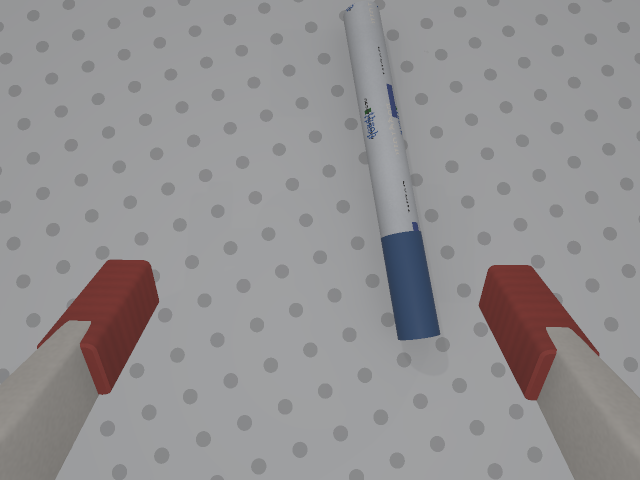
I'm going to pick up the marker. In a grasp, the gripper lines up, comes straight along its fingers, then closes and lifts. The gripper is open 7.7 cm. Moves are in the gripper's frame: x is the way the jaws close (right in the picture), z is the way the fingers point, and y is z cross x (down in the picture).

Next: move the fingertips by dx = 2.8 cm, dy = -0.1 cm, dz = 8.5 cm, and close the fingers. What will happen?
It's held firmly, and lifts cleanly.

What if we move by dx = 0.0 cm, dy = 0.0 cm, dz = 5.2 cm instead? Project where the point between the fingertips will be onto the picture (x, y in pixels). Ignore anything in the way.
(320, 193)

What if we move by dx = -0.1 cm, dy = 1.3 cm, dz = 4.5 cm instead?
(317, 237)
